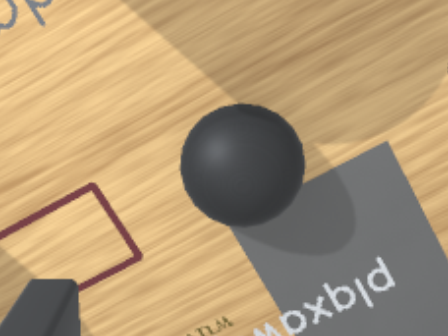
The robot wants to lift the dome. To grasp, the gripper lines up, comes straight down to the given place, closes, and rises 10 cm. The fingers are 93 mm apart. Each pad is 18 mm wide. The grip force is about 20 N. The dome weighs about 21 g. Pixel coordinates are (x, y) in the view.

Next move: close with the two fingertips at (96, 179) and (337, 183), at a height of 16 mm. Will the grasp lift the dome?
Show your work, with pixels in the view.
Way in: clear.
The fingers overlap it by 9 mm from their tips.
They meet a corner or a slope.
That's too steep for friction to hold.
Answer: No
